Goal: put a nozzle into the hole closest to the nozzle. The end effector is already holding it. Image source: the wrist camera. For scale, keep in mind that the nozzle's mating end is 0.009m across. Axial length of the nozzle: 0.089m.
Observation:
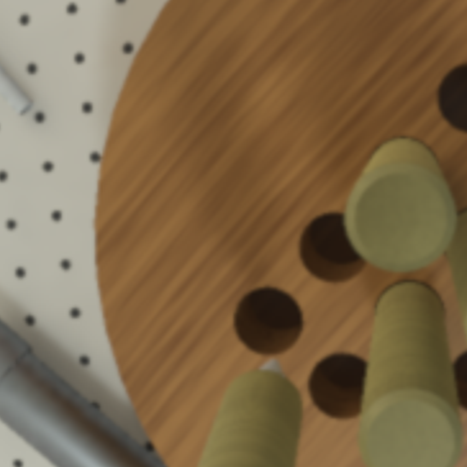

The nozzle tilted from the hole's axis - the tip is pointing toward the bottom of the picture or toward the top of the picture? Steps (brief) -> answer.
Tip at (273, 364)
30 mm back along its center line: (257, 429)
If it were straight, that would be at (246, 420)
The difference has a component of 8.5 px toward the bottom of the picture
At about 7.29 px/mm, that's 8.5 / 7.29 = 1.2 mm
Its rear end leans asin(1.2 / 30) = 2° that way, so its tip points toward the top of the picture
Answer: Up
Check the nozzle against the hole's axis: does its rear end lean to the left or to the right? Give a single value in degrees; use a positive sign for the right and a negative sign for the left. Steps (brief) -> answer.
Tip at (273, 364)
30 mm back along its center line: (257, 429)
If it were straight, that would be at (246, 420)
The difference has a component of 10.3 px to the right
At about 7.53 px/mm, that's 10.3 / 7.53 = 1.4 mm
Its rear end leans asin(1.4 / 30) = 3° that way, so its tip points to the left
Answer: 3
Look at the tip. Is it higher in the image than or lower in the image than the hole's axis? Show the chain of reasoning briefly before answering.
Tip at (273, 364), hole at (268, 321)
Gap along the axis ≈ 13.2 mm
Pushed straight in, it lands at (283, 345)
Its miss has a component of 24.5 px toward the bottom of the picture
Scale that way ≈ 5.78 px/mm
Offset = 24.5 / 5.78 = 4.2 mm
Answer: Lower
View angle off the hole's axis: 14°
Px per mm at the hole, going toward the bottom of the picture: 5.8
